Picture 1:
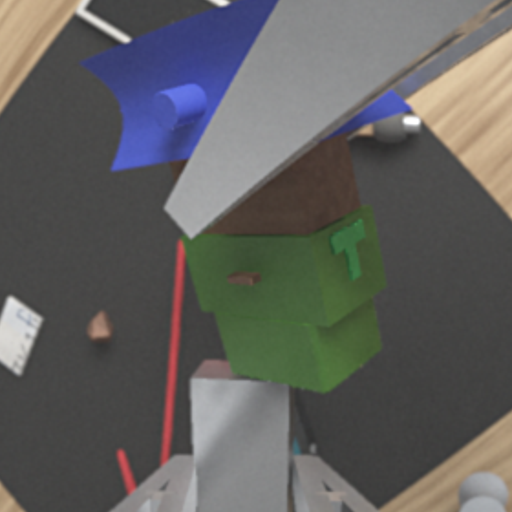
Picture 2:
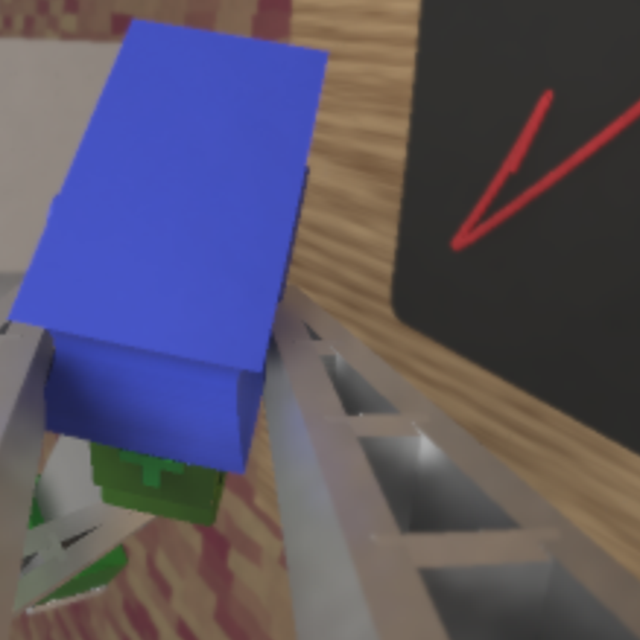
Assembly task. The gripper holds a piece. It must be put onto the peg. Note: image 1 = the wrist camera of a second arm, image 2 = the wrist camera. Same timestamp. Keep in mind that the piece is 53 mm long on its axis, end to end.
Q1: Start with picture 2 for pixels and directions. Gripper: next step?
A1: Swing the piece's back end 13.9° right and 7.5° down in the image, pivoting on its leading end. Turn it 35.8° counterclockwise, as seen from its back end. Move the piece 2 mm left and 10 mm up in the image. Then push it straight on.

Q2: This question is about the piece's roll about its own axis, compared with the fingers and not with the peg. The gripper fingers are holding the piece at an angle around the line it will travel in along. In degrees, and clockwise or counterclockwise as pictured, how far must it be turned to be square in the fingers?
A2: 12.9 degrees, counterclockwise
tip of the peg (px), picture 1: [244, 370]
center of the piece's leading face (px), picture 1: [305, 361]
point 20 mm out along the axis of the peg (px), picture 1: [243, 248]
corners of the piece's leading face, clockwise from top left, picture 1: [228, 373], [288, 333], [384, 348], [327, 395]
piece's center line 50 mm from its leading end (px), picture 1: [225, 39]
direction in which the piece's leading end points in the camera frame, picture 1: [0.24, 0.85, 0.46]
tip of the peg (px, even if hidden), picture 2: [157, 386]
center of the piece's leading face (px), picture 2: [174, 449]
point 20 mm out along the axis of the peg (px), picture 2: [198, 320]
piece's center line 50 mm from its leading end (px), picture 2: [186, 192]
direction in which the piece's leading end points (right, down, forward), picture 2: [-0.01, 0.67, 0.74]
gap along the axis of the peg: 3 mm
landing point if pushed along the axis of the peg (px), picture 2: [169, 456]
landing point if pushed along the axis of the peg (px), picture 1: [305, 377]
